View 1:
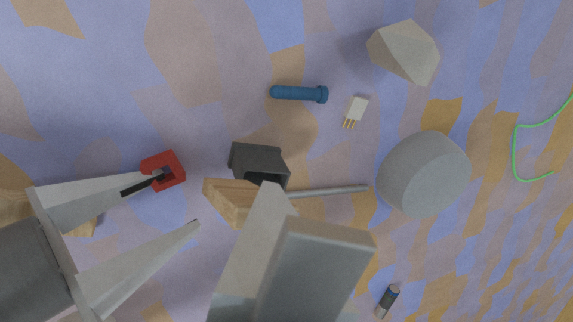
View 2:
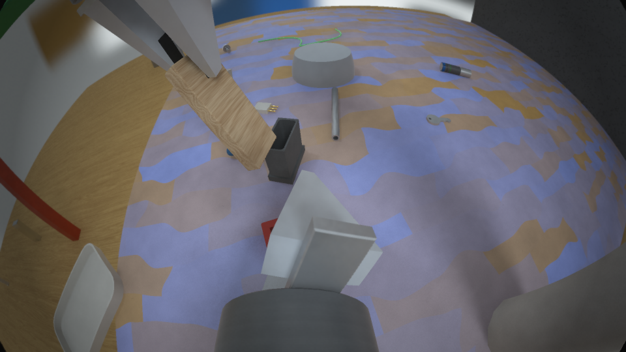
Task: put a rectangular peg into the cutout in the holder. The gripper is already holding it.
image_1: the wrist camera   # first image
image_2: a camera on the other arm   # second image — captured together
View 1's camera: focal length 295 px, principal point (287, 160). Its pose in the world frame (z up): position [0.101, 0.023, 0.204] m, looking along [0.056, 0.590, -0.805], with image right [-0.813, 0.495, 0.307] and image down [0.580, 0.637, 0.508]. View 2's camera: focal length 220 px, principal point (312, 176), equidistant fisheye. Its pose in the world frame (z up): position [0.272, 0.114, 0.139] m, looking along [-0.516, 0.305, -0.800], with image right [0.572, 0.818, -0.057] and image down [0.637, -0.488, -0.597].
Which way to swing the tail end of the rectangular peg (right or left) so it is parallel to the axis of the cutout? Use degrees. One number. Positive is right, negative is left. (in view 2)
21
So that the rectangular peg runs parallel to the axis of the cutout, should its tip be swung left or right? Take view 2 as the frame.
left
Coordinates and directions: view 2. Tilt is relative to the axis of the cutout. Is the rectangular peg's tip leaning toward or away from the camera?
It's leaning toward the camera.
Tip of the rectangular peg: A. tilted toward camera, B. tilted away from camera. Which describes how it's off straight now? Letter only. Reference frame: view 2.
A
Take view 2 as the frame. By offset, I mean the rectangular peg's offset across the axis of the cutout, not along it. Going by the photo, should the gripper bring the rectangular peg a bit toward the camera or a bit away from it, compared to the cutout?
A bit away from the camera, 29.1 mm.
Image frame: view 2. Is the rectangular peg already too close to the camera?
Yes
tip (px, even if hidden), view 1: (225, 186)
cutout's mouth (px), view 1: (265, 181)
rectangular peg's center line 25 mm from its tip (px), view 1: (234, 193)
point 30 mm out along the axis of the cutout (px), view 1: (275, 204)
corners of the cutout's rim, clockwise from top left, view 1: (245, 171), (288, 174), (283, 190), (240, 188)
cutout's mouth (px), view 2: (280, 132)
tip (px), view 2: (263, 153)
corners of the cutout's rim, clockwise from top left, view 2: (279, 118), (296, 120), (282, 149), (264, 147)
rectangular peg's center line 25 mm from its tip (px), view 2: (242, 128)
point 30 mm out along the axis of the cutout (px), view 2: (274, 104)
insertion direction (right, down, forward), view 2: [0.06, 0.60, 0.80]
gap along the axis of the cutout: 10.3 mm
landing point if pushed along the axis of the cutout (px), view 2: (266, 162)
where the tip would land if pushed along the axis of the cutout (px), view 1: (223, 178)
